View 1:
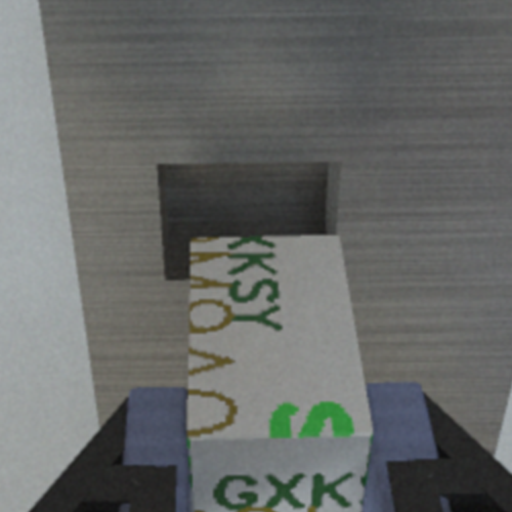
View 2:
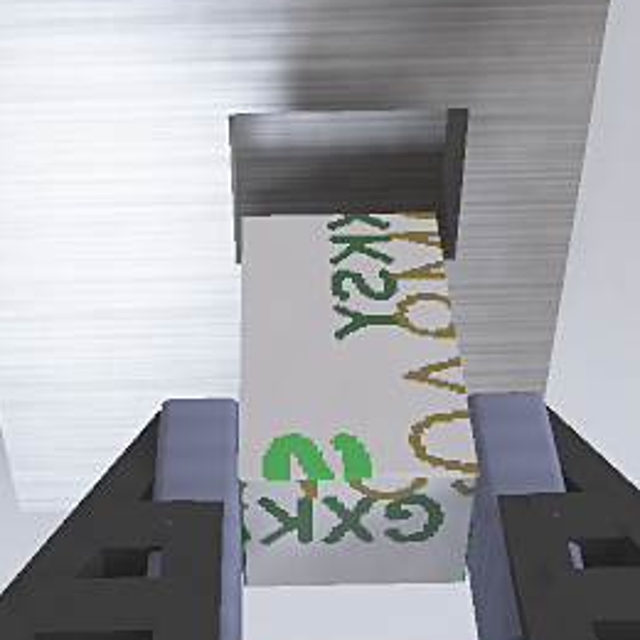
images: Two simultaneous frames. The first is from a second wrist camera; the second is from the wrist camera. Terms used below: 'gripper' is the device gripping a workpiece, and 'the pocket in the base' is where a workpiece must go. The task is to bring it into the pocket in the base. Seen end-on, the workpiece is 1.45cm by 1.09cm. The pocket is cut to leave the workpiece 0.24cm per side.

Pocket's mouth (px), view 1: (249, 223)
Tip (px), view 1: (264, 278)
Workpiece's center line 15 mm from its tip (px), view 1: (271, 384)
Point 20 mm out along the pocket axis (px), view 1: (255, 350)
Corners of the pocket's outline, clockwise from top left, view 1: (156, 164), (341, 161), (333, 277), (164, 280)
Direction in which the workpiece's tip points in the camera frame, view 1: [-0.01, -0.64, 0.77]
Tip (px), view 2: (337, 268)
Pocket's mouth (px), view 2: (347, 190)
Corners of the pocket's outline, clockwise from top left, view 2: (227, 113), (469, 108), (455, 259), (235, 264)
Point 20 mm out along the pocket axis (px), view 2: (362, 356)
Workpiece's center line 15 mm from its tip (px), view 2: (347, 407)
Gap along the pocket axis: 9.8 mm
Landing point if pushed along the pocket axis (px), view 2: (331, 193)
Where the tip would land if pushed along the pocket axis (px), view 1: (260, 221)
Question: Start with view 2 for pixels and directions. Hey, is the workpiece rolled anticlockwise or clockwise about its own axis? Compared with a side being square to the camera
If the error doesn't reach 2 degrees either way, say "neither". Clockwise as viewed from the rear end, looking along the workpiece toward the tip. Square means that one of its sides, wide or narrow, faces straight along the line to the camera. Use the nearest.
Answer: Clockwise
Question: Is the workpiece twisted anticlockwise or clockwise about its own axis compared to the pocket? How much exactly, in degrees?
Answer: 0 degrees
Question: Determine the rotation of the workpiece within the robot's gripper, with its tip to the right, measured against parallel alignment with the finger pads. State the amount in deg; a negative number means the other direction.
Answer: 0
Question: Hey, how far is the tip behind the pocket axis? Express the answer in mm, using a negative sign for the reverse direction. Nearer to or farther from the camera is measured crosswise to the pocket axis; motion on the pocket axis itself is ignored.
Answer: 0.2
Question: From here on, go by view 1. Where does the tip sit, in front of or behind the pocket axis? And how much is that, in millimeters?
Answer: 0.2 mm in front
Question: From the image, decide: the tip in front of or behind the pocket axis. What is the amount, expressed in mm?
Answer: 0.2 mm in front
